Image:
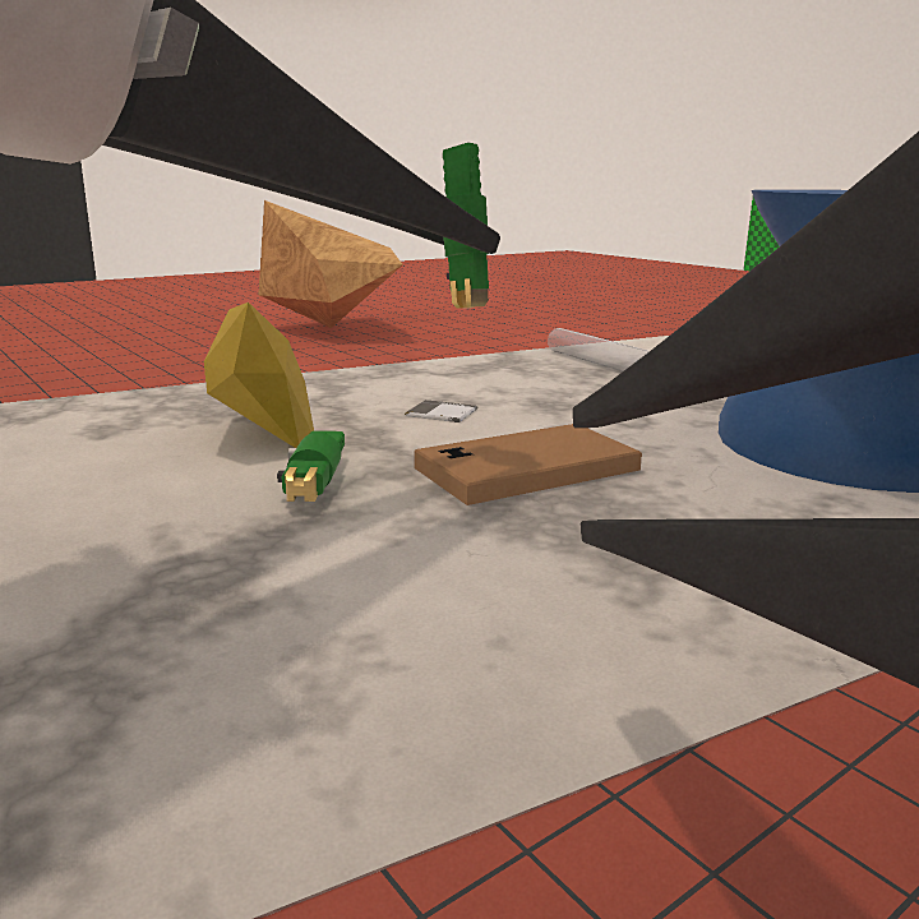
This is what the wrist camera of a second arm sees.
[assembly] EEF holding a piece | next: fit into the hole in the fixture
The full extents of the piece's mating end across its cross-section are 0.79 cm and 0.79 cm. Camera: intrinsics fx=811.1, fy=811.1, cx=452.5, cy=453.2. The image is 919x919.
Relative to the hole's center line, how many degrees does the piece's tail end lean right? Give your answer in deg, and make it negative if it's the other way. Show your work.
Tip at (470, 307)
30 mm back along its center line: (464, 206)
If it were straight, that would be at (472, 205)
The difference has a component of 8.5 px left
At about 3.36 px/mm, that's 8.5 / 3.36 = 2.5 mm
Its tail end leans asin(2.5 / 30) = 5° that way, so its tip points right
So: -5
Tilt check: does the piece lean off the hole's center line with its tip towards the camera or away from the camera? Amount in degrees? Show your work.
If it were straight, the piece would be seen about 81° from end-on
It's seen about 93° from end-on
Its tail end leans 93 - 81 = 12° away from the camera, so its tip points towards the camera
So: 12° towards
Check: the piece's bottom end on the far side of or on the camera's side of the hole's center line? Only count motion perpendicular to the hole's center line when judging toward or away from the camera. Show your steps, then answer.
Tip at (470, 307), hole at (455, 452)
Gap along the axis ≈ 44.8 mm
Pushed straight in, it lands at (468, 445)
Its miss has a component of 7.1 px away from the camera
Scale that way ≈ 1.01 px/mm
Offset = 7.1 / 1.01 = 7.0 mm
So: far side
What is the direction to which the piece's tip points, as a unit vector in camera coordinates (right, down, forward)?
[0.07, 0.99, 0.13]
